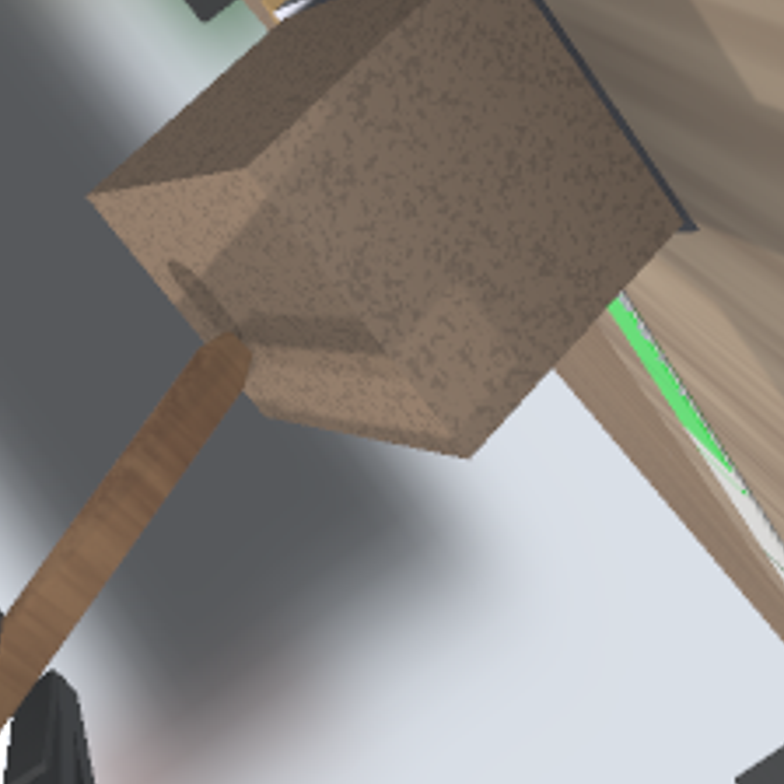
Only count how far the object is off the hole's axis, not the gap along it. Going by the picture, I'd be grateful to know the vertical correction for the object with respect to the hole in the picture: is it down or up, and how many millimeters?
Up, 6.8 mm
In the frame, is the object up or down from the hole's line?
It's down from the line in the frame.
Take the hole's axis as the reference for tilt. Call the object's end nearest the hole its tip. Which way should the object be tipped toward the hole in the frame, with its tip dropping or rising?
dropping
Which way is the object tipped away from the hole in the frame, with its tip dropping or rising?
rising
